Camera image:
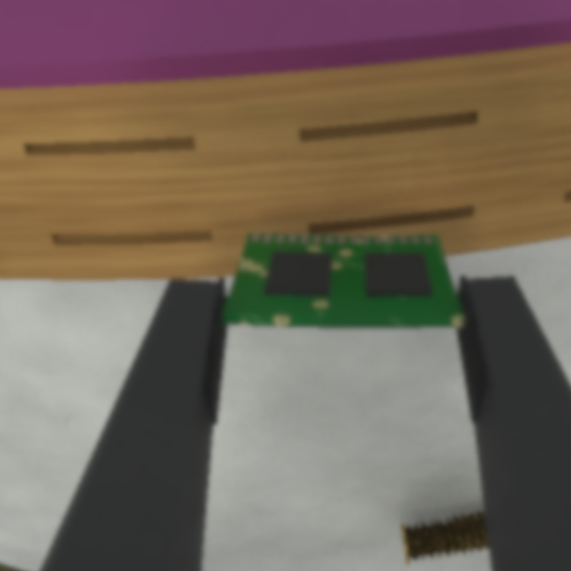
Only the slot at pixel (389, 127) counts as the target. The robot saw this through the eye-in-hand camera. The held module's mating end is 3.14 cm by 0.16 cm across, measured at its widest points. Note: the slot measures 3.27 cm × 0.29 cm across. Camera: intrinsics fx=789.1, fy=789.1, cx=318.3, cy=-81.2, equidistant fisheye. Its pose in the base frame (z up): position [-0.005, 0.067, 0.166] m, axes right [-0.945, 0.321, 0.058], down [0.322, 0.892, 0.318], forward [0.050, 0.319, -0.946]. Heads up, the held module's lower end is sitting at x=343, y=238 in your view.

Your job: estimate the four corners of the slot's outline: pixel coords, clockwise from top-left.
x=298, y=129, x=478, y=110, x=477, y=123, x=300, y=142

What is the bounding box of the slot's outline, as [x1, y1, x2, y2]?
[298, 110, 478, 142]

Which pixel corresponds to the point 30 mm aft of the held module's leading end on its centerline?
x=342, y=323

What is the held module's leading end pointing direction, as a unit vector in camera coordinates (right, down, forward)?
[0.03, 0.01, 1.00]

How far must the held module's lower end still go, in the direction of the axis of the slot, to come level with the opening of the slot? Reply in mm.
19 mm

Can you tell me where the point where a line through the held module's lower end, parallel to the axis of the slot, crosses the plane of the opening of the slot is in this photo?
x=334, y=170

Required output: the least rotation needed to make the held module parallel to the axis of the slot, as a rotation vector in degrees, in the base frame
[-20, 1, 0]

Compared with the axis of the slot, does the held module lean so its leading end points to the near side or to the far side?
far side

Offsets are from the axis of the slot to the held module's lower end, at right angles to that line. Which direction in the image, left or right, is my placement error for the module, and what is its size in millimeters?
Left, 11 mm

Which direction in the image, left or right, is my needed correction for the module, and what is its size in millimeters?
Right, 11 mm

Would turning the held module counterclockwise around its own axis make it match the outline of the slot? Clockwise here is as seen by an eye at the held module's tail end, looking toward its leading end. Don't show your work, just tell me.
yes

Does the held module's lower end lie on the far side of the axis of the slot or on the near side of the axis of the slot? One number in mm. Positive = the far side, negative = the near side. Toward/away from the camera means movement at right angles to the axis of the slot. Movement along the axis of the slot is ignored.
+7

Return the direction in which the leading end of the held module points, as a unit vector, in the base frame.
[0.02, 0.34, -0.94]

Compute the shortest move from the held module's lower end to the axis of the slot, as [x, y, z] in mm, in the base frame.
[-12.3, -5.6, 0.0]

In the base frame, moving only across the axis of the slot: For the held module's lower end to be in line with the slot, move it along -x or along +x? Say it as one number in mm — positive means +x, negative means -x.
-12

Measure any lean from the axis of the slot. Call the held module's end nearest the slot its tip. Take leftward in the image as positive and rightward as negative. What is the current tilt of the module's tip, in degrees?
-1.7°
